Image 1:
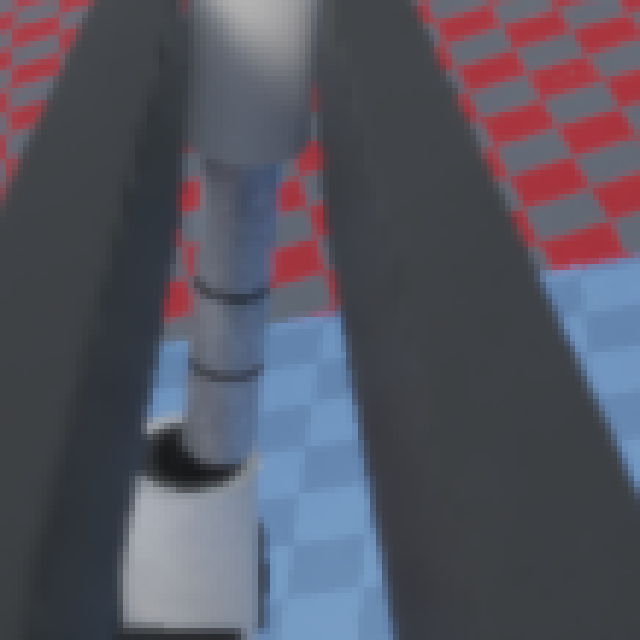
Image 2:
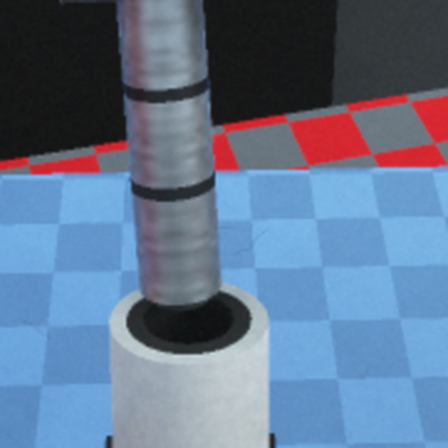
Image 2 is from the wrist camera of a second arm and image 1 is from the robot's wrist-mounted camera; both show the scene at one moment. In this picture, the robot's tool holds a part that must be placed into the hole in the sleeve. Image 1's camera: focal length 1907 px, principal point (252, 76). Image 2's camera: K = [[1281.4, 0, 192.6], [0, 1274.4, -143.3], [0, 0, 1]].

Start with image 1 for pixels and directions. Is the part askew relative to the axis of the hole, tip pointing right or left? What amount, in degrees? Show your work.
Tip at (218, 449)
30 mm back along its center line: (244, 135)
If it were straight, that would be at (220, 143)
The difference has a component of 24.7 px right
At about 12.86 px/mm, that's 24.7 / 12.86 = 1.9 mm
Its rear end leans asin(1.9 / 30) = 4° that way, so its tip points left
Answer: 4 degrees left

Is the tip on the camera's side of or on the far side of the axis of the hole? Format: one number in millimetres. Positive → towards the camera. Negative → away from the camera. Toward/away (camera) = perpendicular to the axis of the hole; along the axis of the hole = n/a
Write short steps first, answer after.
Image 1: tip at (218, 449), hole at (190, 456)
Image 2: tip at (181, 296), hole at (188, 319)
Let g be the gap along the axis, d the offset away from image 1's camera, and s the offset to the right in image 1
s ≈ 2.4 mm
In image 1 it looks 0.5 mm out along the axis: 0.77 g + 0.63 d - 0.01 s = 0.5
In image 2 it looks -0.5 mm across the axis (right is positive): -0.99 d - 0.14 s = -0.5
Solving: g = 0.5 mm, d = 0.2 mm
Answer: -0.2

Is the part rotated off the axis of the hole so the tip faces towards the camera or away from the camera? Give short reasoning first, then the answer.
Tip at (218, 449)
30 mm back along its center line: (244, 135)
If it were straight, that would be at (220, 143)
The difference has a component of 9.2 px away from the camera
At about 6.44 px/mm, that's 9.2 / 6.44 = 1.4 mm
Its rear end leans asin(1.4 / 30) = 3° that way, so its tip points towards the camera
Answer: Towards
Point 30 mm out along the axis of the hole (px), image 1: (189, 150)
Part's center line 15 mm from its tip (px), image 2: (167, 108)
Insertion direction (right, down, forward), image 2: [0.01, 0.98, 0.19]
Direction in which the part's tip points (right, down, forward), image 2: [0.07, 0.99, 0.13]
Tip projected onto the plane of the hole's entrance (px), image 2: (181, 303)
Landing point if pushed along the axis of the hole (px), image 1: (218, 454)
